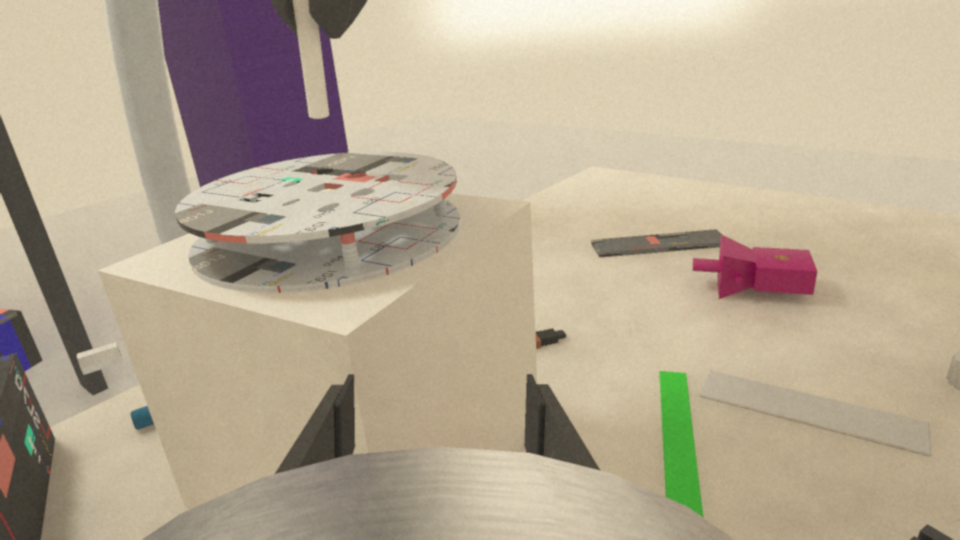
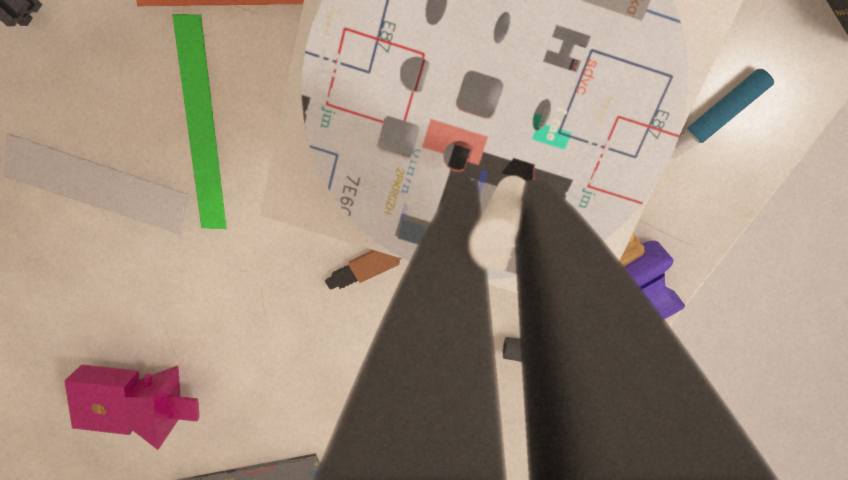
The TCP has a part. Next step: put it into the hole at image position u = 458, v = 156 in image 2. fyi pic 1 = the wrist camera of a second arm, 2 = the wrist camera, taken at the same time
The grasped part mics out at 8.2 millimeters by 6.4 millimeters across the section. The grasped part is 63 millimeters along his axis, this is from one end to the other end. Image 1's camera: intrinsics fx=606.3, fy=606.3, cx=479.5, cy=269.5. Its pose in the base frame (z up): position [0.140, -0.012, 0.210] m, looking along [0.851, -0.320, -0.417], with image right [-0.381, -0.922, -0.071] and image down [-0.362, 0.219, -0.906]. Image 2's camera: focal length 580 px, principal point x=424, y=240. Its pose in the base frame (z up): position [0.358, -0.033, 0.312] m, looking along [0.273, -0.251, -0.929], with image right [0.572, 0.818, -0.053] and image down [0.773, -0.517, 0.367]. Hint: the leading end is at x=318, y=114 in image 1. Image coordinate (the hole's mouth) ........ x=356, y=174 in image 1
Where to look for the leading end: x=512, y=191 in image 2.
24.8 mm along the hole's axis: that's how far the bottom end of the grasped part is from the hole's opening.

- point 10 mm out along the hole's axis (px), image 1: x=352, y=151
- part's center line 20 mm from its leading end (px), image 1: x=312, y=66
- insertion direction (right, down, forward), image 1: [0.07, 0.91, 0.42]
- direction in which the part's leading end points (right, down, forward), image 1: [-0.03, 0.82, 0.58]
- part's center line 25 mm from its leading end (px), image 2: x=508, y=206
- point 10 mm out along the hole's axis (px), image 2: x=458, y=165
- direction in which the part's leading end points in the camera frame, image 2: [0.19, -0.21, 0.96]
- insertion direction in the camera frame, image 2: [0.05, -0.37, 0.93]
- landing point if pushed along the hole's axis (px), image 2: x=505, y=167
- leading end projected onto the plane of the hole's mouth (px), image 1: x=329, y=173

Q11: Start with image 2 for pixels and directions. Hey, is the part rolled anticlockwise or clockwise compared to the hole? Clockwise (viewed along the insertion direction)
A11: anticlockwise

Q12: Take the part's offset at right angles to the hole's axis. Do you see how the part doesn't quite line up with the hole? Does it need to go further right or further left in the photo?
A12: It needs to go further left.

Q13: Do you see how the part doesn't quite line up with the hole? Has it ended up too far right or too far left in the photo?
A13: It's ended up too far right.

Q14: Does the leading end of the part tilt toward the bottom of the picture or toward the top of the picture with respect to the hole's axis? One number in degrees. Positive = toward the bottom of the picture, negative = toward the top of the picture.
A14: 9

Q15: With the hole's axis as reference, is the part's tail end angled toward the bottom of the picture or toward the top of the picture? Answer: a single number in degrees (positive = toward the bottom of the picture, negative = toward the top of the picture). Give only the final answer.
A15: -9

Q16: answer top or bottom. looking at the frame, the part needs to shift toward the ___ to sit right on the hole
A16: top

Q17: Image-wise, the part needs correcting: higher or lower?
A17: Higher

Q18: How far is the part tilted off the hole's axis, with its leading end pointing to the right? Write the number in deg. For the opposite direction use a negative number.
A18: 8

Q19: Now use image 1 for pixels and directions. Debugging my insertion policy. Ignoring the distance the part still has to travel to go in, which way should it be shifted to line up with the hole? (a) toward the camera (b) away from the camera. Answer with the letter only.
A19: a

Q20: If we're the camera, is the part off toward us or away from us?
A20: away from us
